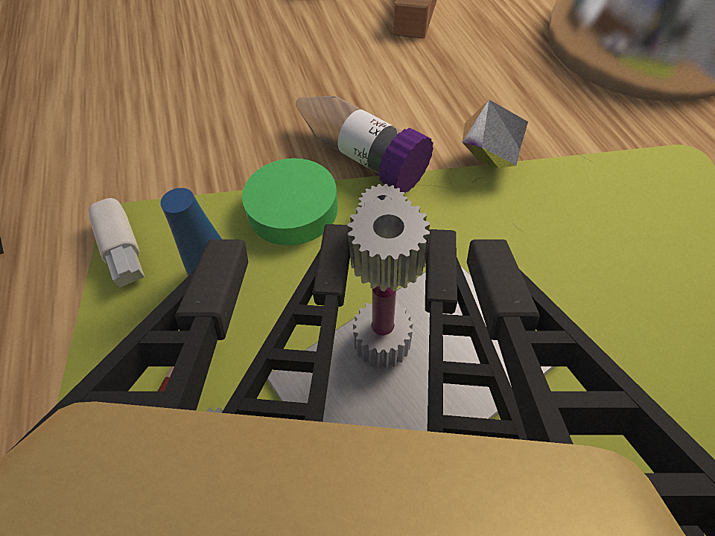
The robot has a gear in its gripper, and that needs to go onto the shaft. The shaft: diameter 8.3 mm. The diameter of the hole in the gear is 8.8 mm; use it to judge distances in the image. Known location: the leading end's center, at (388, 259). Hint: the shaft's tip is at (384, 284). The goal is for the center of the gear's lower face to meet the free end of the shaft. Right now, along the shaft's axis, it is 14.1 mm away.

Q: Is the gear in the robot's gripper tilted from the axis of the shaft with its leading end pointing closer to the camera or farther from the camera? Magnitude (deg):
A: closer, 1 deg
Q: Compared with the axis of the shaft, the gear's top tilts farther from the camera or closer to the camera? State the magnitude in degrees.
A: farther, 1 deg
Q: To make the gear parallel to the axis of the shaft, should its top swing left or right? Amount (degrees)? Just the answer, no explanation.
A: right, 1 deg
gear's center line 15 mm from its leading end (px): (388, 228)
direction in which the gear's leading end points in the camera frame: [0.04, 0.57, 0.82]
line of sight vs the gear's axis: 36 deg
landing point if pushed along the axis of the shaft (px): (386, 283)
